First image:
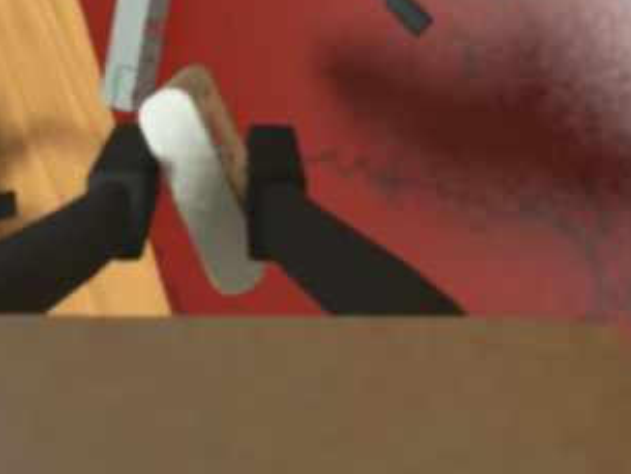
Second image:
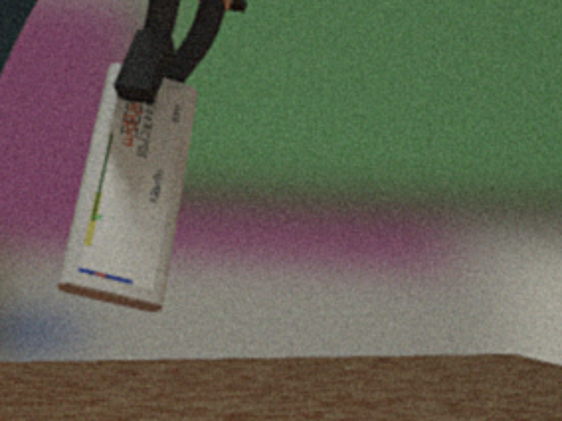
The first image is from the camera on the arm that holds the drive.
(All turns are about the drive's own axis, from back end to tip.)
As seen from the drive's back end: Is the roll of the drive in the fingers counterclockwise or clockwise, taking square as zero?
counterclockwise
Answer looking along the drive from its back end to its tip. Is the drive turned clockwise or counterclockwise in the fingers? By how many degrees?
counterclockwise, 27°
